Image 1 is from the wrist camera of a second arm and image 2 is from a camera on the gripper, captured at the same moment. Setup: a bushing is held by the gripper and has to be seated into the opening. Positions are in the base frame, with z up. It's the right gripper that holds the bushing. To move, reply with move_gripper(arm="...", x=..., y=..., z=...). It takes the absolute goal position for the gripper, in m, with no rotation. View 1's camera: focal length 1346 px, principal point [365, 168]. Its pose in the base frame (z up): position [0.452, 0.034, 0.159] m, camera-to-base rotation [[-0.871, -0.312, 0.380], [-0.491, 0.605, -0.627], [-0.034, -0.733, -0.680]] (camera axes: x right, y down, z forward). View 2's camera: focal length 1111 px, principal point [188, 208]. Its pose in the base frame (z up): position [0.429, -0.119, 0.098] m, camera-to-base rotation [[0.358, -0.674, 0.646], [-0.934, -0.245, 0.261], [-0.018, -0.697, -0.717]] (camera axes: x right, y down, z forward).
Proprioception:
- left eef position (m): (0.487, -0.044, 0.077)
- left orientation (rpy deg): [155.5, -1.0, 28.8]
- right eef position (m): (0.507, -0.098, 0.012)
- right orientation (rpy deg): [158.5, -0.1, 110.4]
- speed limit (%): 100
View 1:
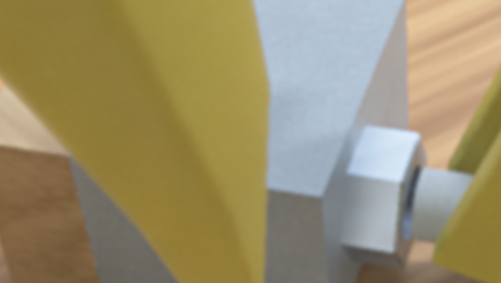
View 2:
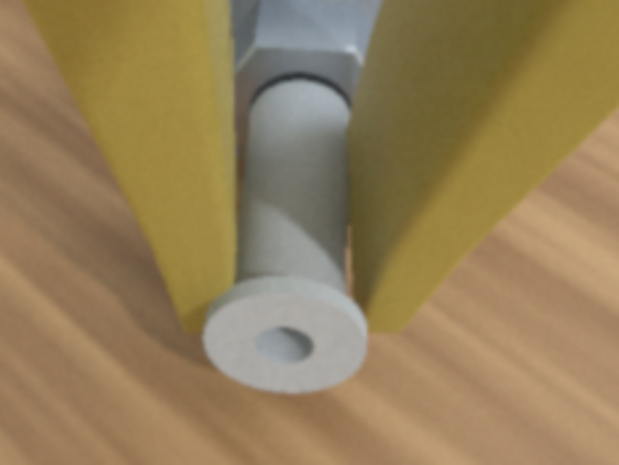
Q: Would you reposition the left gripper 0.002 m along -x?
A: move_gripper(arm="left", x=0.485, y=-0.044, z=0.077)
